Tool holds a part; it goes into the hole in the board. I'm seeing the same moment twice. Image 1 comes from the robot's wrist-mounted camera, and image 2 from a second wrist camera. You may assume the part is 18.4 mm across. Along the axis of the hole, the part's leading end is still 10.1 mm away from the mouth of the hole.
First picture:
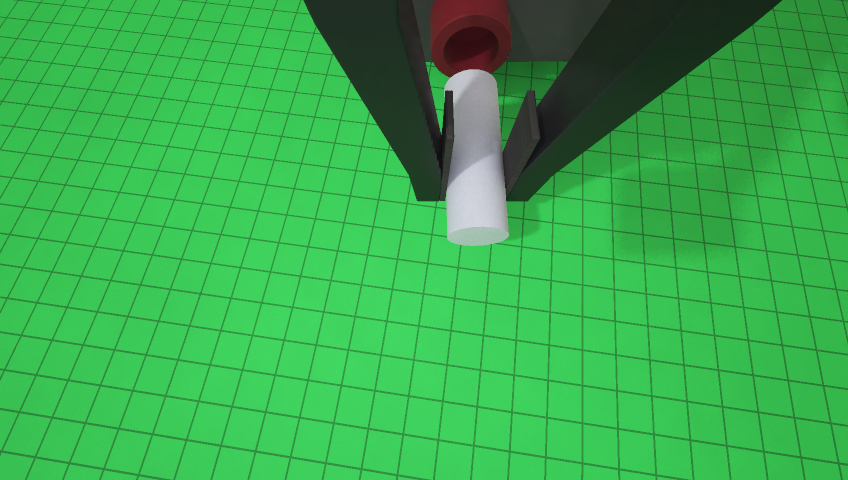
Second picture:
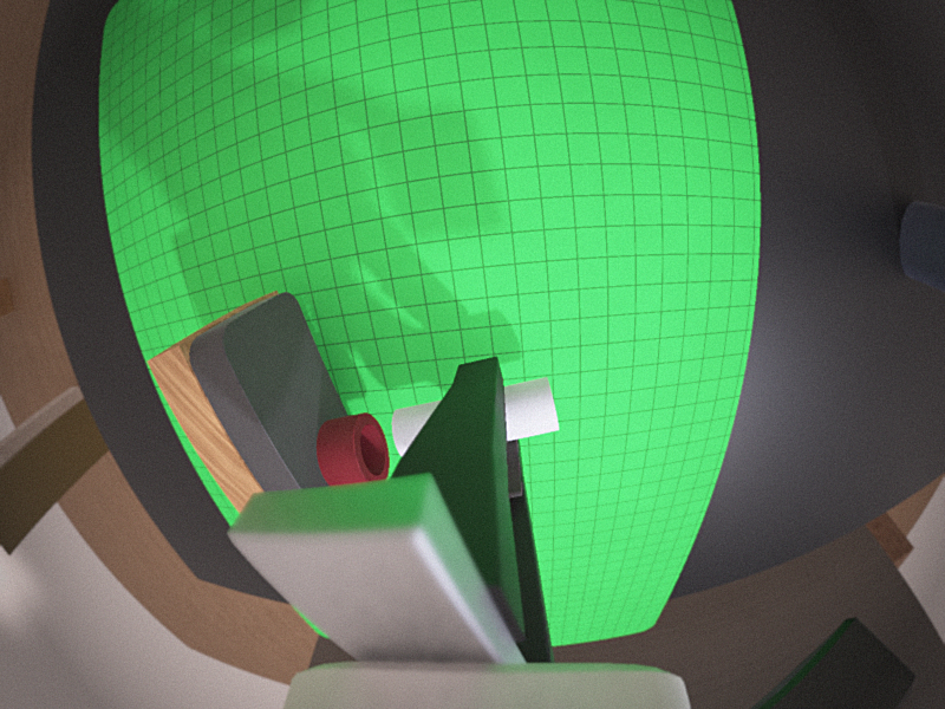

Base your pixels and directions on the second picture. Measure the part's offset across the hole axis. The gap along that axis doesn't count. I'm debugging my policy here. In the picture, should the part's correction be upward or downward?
Downward
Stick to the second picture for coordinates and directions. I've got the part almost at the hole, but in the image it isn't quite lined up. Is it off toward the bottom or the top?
top
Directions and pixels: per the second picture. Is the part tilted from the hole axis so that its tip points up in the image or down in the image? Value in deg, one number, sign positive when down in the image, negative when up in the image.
0
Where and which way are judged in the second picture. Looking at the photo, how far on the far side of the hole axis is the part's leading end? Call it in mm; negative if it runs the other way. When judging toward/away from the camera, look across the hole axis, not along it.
5.5
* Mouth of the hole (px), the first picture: (470, 51)
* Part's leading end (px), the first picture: (470, 89)
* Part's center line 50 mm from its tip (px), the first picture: (477, 224)
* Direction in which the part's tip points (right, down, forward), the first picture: [0.00, -0.95, 0.30]
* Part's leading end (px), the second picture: (402, 434)
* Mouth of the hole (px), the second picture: (373, 449)
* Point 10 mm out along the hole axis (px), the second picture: (398, 445)
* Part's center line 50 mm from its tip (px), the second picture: (540, 406)
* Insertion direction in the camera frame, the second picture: [-0.96, 0.23, 0.14]
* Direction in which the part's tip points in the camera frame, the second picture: [-0.97, 0.22, 0.13]
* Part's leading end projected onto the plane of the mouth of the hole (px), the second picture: (377, 438)
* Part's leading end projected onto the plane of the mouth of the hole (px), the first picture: (468, 66)
